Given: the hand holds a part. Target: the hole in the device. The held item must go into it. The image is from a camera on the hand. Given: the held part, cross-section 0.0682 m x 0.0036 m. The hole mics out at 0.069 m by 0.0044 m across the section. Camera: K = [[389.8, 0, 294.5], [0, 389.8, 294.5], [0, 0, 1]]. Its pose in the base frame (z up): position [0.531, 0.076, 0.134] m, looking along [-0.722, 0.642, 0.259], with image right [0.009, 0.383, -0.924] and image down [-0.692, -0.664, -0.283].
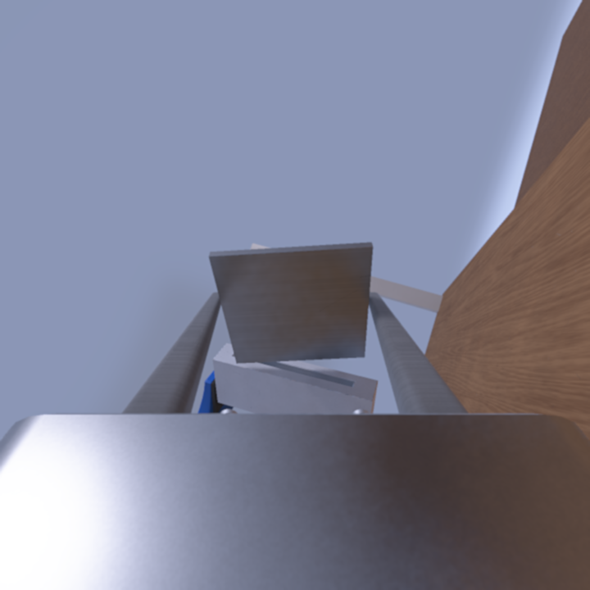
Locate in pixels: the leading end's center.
(300, 358)
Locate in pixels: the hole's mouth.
(291, 367)
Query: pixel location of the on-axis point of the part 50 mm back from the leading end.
(293, 286)
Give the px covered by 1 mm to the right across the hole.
1.8
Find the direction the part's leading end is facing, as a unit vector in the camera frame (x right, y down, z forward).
[0.07, 0.75, 0.66]
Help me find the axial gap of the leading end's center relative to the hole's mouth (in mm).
7 mm
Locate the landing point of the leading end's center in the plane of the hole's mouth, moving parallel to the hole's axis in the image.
(300, 368)
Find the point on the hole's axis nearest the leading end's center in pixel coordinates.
(291, 358)
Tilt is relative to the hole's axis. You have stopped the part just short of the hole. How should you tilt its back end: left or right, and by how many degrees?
Right, 4°
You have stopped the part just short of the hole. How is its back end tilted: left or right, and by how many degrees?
Left, 4°
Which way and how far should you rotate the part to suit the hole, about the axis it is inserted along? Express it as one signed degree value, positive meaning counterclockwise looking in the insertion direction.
-20°
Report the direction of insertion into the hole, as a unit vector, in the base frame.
[-0.96, -0.25, -0.11]
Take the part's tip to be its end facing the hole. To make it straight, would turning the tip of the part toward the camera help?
Yes
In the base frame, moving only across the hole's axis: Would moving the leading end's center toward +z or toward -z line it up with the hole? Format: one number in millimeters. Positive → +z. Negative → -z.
5
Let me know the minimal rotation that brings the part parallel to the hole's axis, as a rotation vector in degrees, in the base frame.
[-1, 0, 12]
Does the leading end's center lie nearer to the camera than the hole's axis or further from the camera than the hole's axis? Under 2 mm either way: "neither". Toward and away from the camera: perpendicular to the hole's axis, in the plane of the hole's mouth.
neither
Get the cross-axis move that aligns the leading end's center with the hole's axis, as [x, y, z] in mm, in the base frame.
[0.0, -1.8, 4.5]
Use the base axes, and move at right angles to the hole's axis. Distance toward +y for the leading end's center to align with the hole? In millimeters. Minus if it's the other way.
-2
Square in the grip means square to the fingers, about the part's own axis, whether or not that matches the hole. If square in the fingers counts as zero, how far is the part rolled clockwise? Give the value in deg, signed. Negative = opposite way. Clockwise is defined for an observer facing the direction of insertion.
0
